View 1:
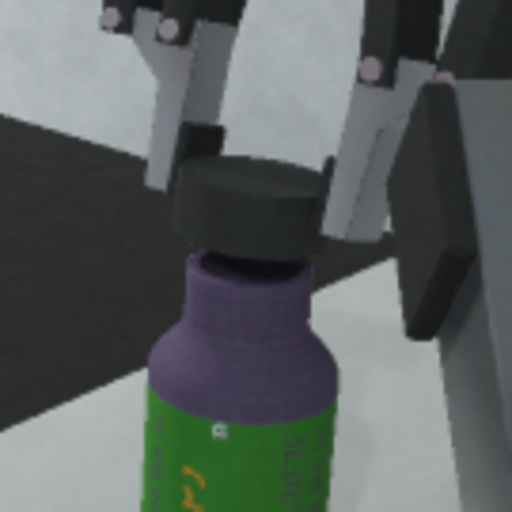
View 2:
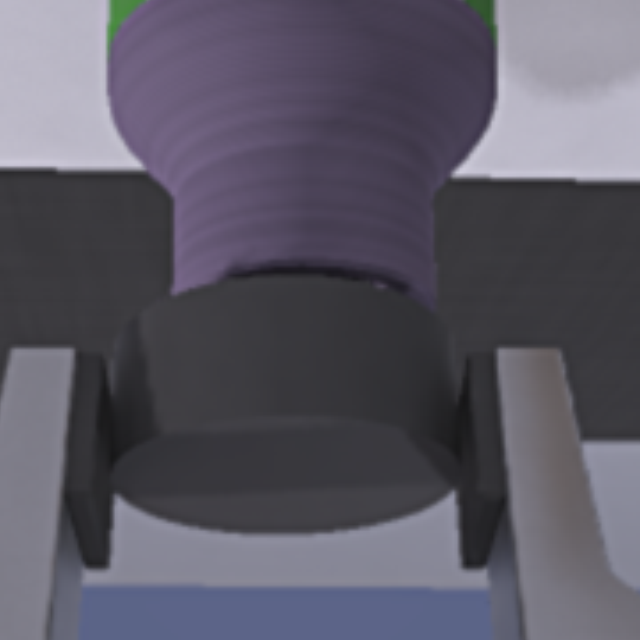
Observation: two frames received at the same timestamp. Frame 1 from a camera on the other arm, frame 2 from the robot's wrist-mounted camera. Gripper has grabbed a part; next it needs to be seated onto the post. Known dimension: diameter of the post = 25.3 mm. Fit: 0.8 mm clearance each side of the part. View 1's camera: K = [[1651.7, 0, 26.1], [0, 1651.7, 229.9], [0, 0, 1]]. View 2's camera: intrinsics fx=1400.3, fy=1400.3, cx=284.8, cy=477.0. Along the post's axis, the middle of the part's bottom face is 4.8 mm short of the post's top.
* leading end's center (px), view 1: [250, 236]
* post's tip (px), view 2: [304, 315]
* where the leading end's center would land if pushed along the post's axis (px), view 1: [249, 258]
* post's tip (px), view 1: [250, 264]

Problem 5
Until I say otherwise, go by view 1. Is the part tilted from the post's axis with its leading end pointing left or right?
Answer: left
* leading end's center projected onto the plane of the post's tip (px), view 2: [283, 306]
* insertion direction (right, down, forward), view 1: [-0.02, 0.94, 0.34]
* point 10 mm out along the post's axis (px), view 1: [253, 217]
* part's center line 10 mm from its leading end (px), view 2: [285, 453]
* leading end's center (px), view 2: [283, 354]

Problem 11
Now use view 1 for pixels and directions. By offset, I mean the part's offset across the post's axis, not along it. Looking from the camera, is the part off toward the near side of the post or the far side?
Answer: Far side

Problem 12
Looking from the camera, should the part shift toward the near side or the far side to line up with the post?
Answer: Near side

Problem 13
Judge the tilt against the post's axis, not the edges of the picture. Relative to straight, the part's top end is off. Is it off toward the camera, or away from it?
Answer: away
